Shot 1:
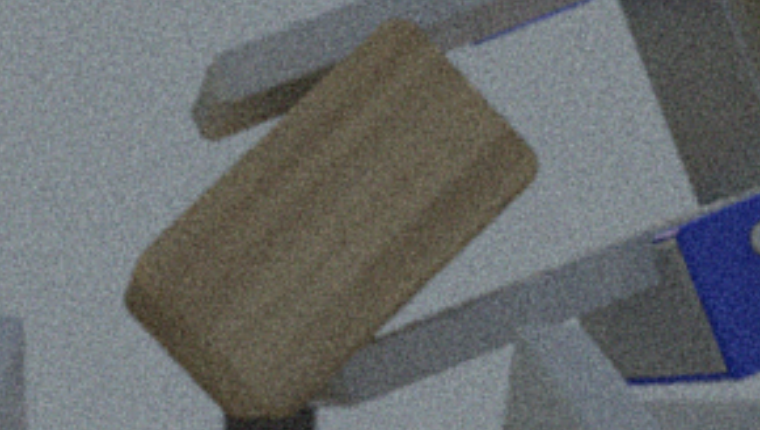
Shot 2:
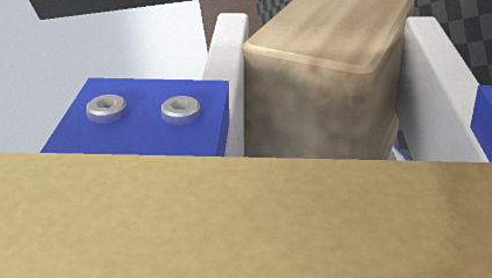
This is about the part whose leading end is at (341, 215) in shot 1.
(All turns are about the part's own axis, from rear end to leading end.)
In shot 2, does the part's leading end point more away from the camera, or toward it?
away
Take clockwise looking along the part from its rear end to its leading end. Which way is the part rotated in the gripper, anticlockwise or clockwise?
clockwise
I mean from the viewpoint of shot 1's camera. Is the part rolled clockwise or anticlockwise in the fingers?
anticlockwise
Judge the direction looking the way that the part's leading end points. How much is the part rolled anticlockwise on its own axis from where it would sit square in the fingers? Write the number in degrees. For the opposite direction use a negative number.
-22
